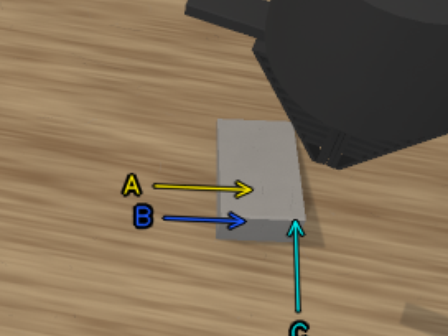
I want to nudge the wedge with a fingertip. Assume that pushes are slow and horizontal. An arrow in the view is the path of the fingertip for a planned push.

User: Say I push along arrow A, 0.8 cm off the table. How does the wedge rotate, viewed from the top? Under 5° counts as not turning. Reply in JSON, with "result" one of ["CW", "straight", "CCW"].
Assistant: {"result": "straight"}
